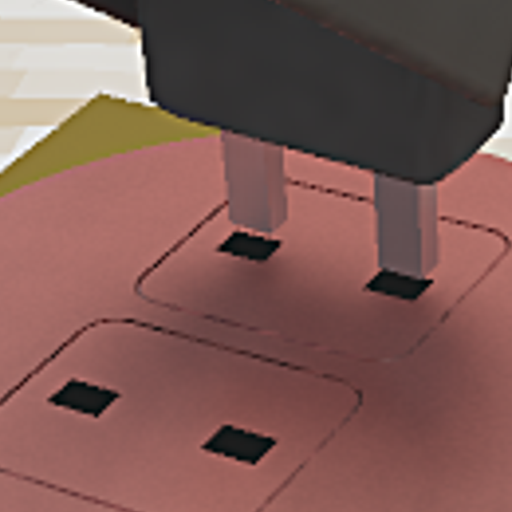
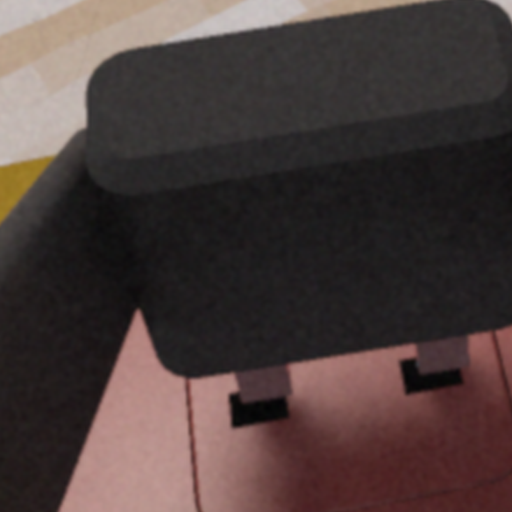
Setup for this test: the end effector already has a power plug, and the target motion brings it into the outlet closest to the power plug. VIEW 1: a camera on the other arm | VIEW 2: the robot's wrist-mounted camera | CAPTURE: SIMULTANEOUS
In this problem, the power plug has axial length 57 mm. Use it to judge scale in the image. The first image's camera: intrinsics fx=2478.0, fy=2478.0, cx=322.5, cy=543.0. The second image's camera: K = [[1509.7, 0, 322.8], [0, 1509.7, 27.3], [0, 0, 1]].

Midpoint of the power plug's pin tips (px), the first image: (333, 245)
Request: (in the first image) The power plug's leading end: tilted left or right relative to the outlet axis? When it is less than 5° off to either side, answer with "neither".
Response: neither
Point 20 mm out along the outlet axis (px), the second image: (321, 302)
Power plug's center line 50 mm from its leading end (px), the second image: (309, 118)
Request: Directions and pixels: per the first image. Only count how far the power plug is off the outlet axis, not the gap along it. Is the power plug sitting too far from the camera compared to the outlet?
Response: No
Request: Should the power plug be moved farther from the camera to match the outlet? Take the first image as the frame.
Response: Yes
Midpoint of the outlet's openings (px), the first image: (322, 265)
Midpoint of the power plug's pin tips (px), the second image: (354, 372)
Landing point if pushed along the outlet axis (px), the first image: (335, 267)
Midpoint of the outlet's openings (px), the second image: (344, 388)
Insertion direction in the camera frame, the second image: [0.14, 0.67, 0.73]
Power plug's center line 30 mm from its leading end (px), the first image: (317, 30)
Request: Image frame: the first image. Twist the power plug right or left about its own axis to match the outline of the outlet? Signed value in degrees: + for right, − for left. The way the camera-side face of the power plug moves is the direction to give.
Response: 1
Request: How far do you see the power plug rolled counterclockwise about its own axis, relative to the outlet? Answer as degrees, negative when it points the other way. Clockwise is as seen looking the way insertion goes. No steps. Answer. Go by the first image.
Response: -1
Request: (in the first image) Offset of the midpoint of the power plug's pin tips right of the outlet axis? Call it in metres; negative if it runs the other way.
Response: 0.002
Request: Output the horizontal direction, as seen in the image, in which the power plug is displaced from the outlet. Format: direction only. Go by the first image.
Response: right
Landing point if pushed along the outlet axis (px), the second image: (357, 385)
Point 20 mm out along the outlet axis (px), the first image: (308, 124)
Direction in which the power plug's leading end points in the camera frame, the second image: [0.10, 0.67, 0.73]
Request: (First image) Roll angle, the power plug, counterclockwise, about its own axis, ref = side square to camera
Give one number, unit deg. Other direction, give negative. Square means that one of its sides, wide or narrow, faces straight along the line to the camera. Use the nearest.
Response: -34
